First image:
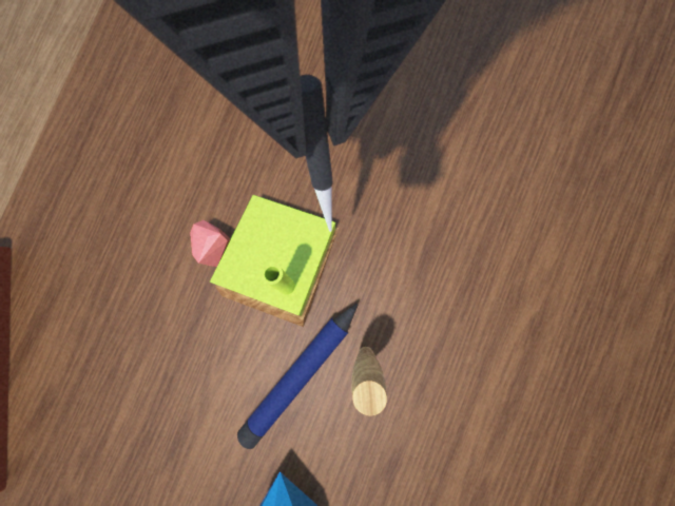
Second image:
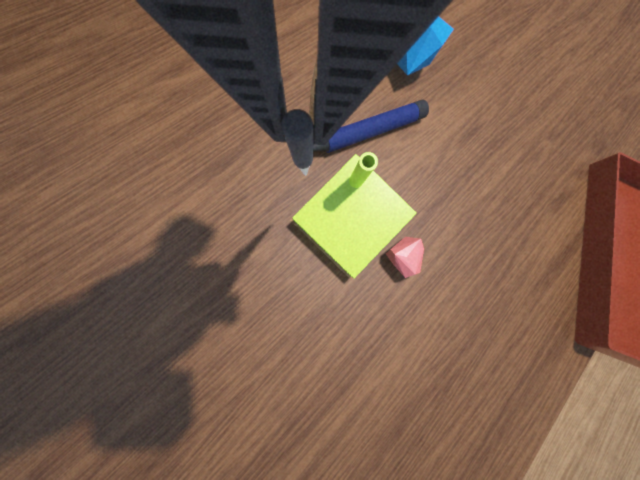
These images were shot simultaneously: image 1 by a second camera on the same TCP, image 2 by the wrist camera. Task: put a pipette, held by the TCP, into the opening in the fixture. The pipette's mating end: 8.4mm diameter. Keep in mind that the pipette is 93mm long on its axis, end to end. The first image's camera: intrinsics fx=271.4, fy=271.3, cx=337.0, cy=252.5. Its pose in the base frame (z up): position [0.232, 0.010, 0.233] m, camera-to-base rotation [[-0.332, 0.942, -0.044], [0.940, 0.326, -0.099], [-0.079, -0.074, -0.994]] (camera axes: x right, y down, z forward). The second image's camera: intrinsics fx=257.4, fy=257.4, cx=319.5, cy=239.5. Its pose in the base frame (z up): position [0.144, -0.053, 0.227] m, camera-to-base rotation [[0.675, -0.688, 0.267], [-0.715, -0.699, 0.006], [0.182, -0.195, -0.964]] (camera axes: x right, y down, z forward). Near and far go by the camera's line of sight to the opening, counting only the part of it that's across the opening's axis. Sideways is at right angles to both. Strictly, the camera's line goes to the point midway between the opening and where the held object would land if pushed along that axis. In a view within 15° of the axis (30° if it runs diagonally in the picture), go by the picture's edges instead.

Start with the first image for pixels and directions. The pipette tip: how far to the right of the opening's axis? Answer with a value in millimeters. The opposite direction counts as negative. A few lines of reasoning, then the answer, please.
Tip at [330, 230], opening at [271, 274]
Gap along the axis ≈ 2.5 mm
Pushed straight in, it lands at [330, 231]
Its miss has a component of 71.3 px to the right
Scale that way ≈ 1.67 px/mm
Offset = 71.3 / 1.67 = 42.7 mm
Final answer: 42.7
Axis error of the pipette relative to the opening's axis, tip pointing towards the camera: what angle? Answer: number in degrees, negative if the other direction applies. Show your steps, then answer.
If it were straight, the pipette would be seen about 21° from end-on
It's seen about 28° from end-on
Its rear end leans 28 - 21 = 7° further from the camera, so its tip points nearer to the camera
Final answer: 7
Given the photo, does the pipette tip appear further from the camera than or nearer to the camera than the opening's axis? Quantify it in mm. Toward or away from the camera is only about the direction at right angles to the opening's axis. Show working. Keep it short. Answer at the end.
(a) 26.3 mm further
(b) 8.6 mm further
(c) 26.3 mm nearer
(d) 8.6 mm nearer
The first image: tip at [330, 230], opening at [271, 274]
The second image: tip at [305, 174], opening at [368, 161]
Let g be the gap along the axis, d the offset away from the first image's camera, and s the offset to the right in the first image
s ≈ 42.8 mm
In the first image it looks -9.0 mm out along the axis: 0.31 g + 0.86 d - 0.4 s = -9.0
In the second image it looks -27.8 mm out along the axis: 0.39 g - 0.76 d - 0.52 s = -27.8
Solving: g = 2.5 mm, d = 8.6 mm
Final answer: b
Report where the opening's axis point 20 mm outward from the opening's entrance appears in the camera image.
[262, 266]
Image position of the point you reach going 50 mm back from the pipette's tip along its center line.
[321, 176]
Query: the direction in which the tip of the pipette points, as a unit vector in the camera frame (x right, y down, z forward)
[0.06, 0.39, 0.92]
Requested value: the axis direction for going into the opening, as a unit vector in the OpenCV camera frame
[0.01, 0.27, 0.96]
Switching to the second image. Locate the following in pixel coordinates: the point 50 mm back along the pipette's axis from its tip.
[302, 156]
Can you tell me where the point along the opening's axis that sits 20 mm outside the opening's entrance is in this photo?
[375, 149]
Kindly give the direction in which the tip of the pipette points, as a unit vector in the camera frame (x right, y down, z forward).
[-0.03, -0.09, 1.00]
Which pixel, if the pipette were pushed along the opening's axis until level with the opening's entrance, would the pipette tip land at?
[305, 175]
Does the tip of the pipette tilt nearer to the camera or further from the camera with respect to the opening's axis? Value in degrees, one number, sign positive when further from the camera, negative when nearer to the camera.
7
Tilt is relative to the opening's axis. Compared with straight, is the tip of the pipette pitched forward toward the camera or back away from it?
The tip is pitched back away from the camera.
